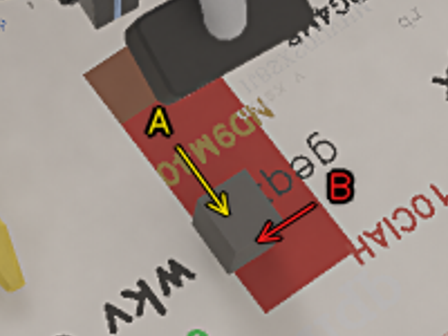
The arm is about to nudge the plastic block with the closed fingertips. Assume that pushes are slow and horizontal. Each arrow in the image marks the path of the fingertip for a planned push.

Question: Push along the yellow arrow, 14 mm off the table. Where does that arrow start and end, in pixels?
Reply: From (178, 147) to (226, 213)

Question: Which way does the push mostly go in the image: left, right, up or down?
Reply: down

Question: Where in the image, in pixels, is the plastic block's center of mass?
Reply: (236, 222)

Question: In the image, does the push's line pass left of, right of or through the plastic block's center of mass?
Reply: Through it

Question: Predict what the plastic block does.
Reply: It slides along with almost no turn.
